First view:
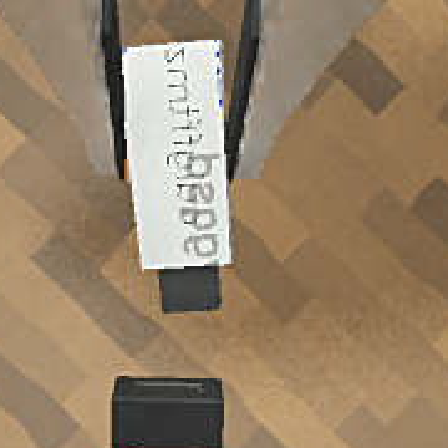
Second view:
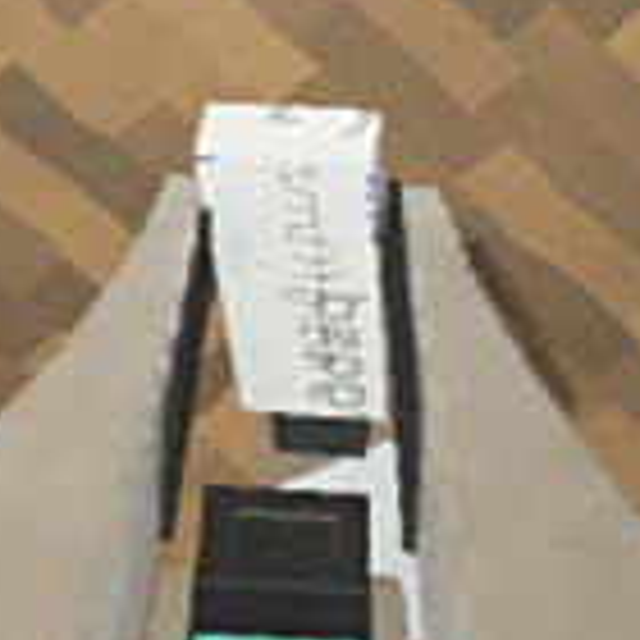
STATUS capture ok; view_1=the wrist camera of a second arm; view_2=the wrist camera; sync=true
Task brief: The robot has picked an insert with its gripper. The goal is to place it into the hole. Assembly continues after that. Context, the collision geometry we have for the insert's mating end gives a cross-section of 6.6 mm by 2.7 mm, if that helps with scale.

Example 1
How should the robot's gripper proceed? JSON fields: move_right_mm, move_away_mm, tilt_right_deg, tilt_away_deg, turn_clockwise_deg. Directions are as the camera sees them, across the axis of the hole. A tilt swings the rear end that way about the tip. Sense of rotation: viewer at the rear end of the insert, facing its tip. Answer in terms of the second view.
{"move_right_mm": -2.5, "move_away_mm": -1.4, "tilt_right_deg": 7, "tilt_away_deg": 0, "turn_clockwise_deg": -7}
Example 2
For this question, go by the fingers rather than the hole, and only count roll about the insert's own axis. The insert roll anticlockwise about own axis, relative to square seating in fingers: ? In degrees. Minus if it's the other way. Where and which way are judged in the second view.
-7
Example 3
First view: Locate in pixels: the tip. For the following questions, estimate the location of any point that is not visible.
(191, 309)
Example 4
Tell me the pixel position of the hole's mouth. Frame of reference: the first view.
(168, 387)
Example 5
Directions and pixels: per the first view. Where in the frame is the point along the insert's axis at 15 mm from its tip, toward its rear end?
(180, 179)
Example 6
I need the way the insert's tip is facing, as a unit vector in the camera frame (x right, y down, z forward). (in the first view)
[0.09, 0.98, 0.20]
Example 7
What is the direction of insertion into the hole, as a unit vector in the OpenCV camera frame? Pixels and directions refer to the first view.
[-0.03, 0.98, 0.20]
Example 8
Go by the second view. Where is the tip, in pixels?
(323, 440)
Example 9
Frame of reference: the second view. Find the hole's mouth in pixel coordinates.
(284, 534)
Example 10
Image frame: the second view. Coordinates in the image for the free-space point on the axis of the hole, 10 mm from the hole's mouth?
(288, 445)
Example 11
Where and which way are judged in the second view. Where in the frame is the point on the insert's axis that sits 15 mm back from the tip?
(306, 295)
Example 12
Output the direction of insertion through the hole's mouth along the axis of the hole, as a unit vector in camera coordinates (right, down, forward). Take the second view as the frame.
[-0.03, 0.83, 0.56]
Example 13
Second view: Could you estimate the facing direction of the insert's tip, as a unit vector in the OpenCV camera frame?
[0.09, 0.83, 0.56]
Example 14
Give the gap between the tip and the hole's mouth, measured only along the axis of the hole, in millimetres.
9.0
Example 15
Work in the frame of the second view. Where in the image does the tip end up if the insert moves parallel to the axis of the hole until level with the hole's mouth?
(318, 520)
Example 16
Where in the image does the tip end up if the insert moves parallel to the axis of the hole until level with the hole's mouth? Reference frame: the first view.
(189, 384)
